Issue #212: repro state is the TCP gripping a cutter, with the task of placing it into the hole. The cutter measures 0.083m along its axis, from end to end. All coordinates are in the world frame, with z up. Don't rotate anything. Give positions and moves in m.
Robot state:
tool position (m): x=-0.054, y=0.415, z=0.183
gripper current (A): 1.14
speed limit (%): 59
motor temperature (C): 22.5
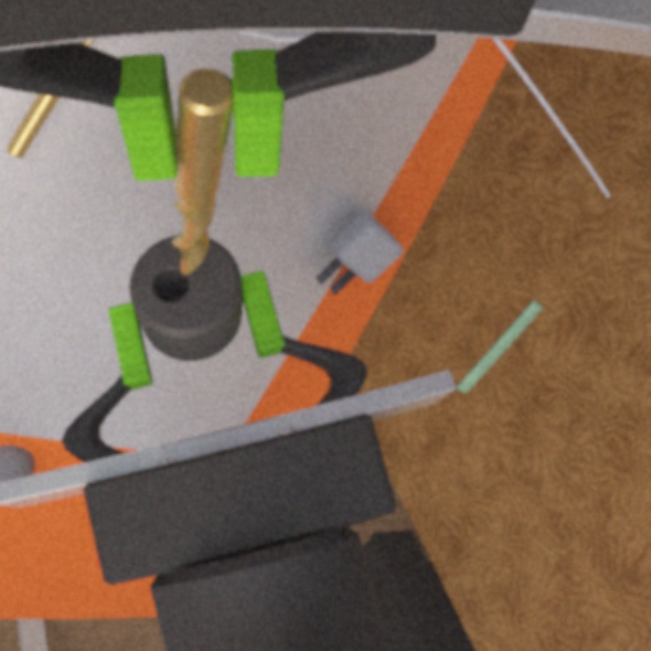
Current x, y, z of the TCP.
x=-0.054, y=0.415, z=0.183
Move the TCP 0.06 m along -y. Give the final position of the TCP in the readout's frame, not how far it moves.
x=-0.054, y=0.355, z=0.183
